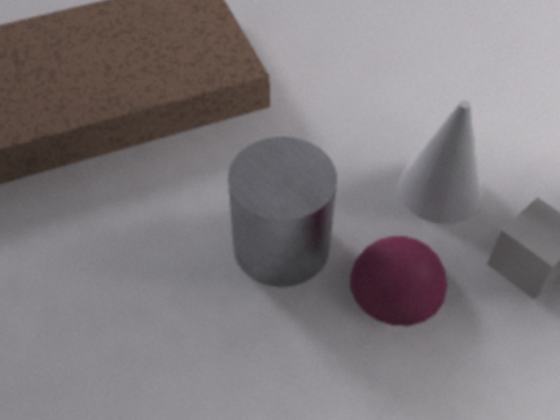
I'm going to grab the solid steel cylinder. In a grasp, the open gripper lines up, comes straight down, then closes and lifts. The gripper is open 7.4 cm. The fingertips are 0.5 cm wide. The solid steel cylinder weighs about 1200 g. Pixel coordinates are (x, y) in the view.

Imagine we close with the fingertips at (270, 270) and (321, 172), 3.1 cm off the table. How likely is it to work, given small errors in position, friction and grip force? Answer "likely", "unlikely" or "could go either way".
could go either way
